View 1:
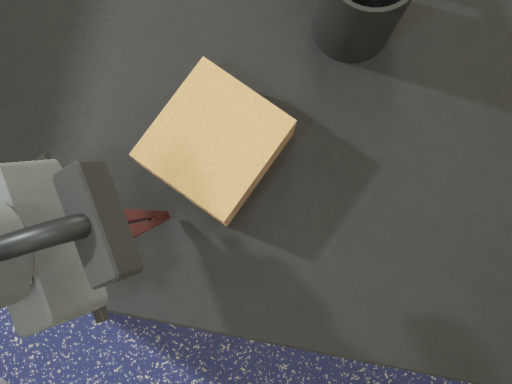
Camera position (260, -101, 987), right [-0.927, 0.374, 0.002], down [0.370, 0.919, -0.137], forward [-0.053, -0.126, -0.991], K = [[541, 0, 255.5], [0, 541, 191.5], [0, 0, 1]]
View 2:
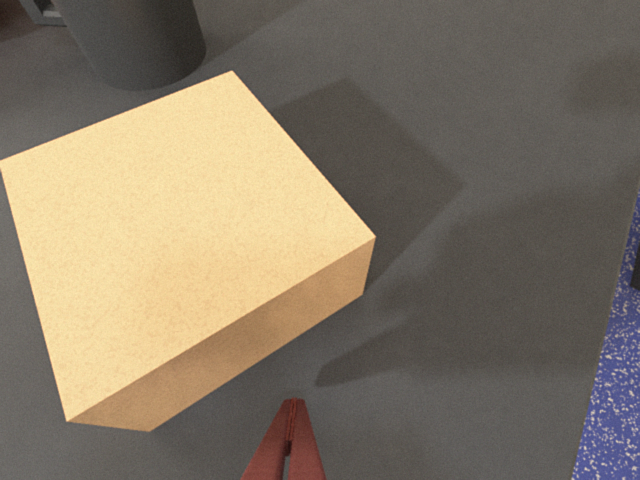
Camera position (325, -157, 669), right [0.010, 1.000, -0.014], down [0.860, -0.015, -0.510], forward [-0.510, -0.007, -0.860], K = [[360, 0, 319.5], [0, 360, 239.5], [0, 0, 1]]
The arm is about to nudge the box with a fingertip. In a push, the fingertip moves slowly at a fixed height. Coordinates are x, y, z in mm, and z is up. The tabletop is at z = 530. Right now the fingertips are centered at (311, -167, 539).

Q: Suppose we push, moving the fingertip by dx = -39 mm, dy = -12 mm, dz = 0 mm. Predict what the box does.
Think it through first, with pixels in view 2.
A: The push goes from (294, 404) to (266, 294).
In view 2, it goes mostly up.
The center of mass is at (194, 233). Projected to the push's height, it's at (205, 251).
The push's line passes right of the center of mass.
Pushing up, right of the center of mass, turns it counterclockwise.
Answer: It slides, and turns counterclockwise by about 10° (seen from above).
